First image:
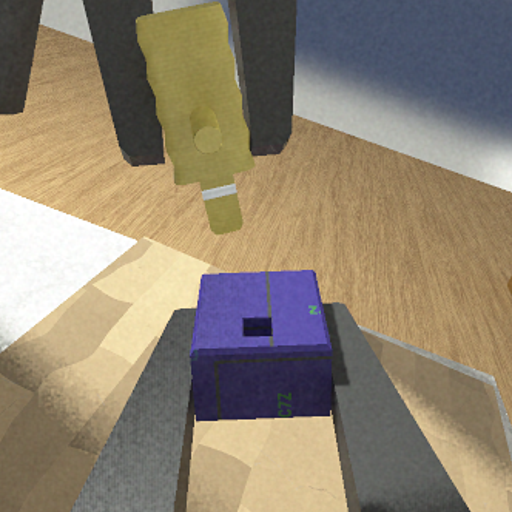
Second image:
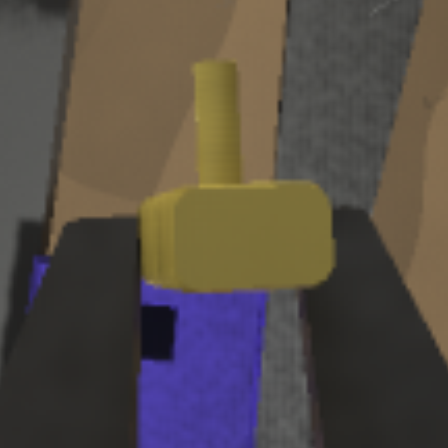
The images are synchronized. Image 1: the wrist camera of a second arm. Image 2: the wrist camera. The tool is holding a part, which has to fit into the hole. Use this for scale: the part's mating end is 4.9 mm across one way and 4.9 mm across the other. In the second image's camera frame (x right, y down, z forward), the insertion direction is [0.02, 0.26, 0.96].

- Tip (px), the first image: (227, 227)
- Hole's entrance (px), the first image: (257, 326)
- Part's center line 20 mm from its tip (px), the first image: (198, 102)
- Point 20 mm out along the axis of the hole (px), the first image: (254, 231)
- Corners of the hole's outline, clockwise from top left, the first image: (243, 318), (271, 317), (272, 335), (243, 336)
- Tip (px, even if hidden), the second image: (191, 239)
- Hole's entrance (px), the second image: (148, 331)
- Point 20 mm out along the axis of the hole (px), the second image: (139, 340)
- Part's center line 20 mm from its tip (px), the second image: (226, 237)
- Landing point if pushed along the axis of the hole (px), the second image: (195, 243)
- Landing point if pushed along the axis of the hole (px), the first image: (234, 362)

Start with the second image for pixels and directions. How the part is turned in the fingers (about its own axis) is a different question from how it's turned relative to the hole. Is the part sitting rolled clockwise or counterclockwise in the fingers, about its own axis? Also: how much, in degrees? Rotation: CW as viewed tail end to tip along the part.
0°

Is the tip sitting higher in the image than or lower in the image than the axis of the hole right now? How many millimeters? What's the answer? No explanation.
Higher, 8.9 mm

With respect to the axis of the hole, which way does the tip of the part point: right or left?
Left

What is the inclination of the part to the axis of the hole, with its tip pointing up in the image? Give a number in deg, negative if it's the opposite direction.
1

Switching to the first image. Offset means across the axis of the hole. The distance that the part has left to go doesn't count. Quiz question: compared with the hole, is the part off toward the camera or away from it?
Toward it

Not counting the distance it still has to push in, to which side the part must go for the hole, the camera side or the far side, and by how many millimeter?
To the far side, 9.2 mm.
